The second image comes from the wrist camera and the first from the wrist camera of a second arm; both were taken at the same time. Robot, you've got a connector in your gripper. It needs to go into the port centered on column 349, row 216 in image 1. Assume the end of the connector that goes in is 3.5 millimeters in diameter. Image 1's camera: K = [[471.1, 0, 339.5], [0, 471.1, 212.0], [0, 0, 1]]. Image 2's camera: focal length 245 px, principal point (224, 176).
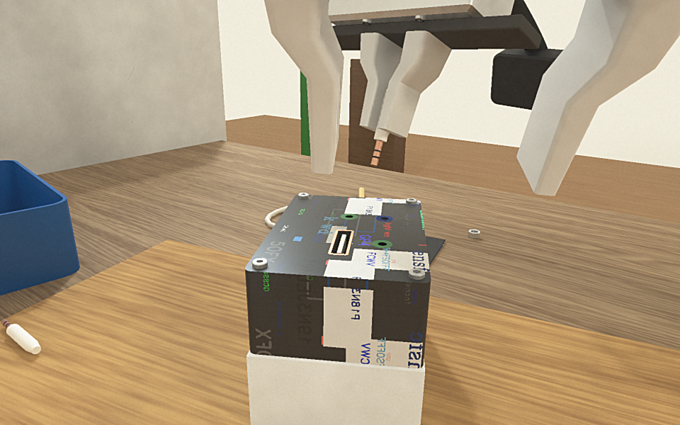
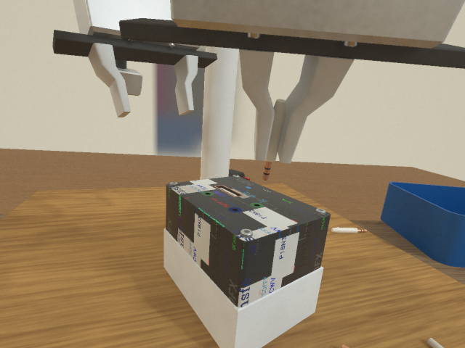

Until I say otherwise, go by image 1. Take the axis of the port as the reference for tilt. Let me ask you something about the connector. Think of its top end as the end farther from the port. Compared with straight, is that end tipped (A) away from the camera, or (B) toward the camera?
A

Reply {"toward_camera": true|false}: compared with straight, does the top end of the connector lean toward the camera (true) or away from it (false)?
{"toward_camera": false}

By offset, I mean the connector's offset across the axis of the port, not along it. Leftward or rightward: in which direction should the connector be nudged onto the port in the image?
Leftward

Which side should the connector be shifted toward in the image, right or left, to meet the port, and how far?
Left, 12.2 mm

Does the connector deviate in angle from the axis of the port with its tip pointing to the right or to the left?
Left

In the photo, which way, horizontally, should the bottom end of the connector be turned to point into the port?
Right

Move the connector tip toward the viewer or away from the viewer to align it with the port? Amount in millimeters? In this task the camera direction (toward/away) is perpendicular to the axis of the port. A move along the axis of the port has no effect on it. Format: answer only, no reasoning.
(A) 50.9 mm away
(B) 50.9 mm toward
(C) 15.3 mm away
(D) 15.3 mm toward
D

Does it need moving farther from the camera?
No.
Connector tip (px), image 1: (373, 165)
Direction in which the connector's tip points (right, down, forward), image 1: [-0.24, 0.97, 0.07]
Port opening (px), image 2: (256, 205)
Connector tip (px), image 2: (265, 179)
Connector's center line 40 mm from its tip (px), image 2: (278, 112)
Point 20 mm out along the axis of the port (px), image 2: (259, 176)
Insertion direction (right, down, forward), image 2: [-0.06, 0.96, 0.26]
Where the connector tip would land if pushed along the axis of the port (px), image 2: (260, 217)
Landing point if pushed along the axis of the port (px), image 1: (372, 207)
